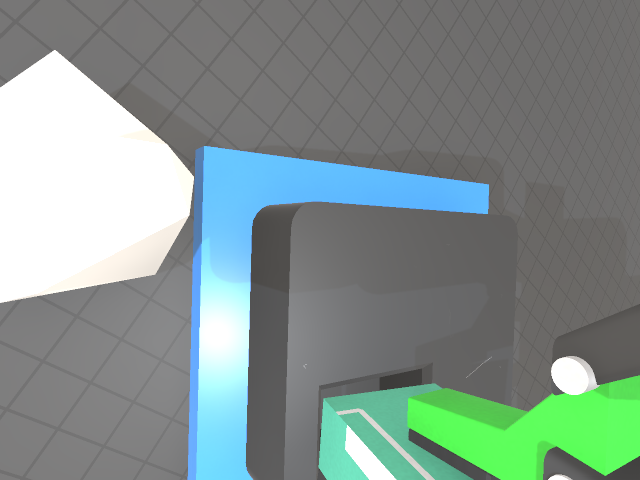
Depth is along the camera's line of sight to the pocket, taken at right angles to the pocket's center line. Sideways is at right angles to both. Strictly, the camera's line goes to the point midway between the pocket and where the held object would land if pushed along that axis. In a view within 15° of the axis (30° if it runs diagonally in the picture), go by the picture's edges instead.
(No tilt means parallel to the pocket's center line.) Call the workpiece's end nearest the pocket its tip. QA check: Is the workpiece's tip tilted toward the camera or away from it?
The tip is tilted 5° away from the camera.
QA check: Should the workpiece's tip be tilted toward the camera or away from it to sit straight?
The tip should be tilted 5° toward the camera.
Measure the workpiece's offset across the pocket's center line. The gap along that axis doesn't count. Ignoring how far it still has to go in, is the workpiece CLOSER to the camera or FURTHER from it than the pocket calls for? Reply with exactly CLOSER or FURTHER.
CLOSER
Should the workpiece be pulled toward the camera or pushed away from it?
pushed
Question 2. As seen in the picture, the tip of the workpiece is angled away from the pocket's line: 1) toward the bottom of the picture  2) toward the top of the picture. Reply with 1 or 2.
2
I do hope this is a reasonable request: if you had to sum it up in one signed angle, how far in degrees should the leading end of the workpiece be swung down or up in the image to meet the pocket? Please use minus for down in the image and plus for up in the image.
-9°
